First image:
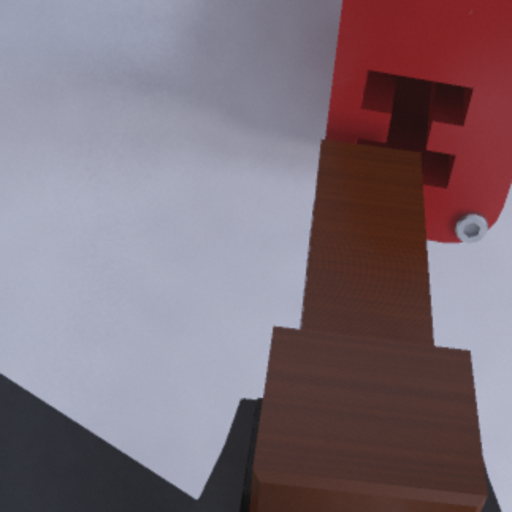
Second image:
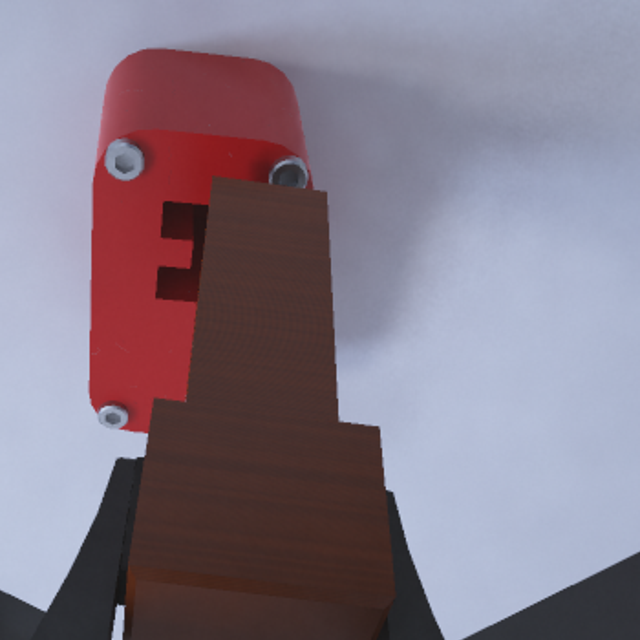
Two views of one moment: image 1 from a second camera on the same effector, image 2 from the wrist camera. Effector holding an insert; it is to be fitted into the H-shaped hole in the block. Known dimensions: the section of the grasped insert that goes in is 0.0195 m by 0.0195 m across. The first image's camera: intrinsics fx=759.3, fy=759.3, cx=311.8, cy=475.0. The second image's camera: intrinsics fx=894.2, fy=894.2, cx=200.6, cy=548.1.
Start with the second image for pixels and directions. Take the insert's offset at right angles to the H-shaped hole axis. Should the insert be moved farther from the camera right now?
Yes
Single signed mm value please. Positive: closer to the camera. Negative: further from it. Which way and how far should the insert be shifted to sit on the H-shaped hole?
-8.3
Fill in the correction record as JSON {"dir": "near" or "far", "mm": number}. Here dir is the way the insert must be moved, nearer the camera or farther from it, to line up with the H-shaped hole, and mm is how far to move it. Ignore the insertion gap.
{"dir": "far", "mm": 8.3}
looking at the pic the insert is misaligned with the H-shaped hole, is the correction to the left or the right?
to the left
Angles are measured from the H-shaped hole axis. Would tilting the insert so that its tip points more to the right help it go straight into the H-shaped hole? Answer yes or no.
no
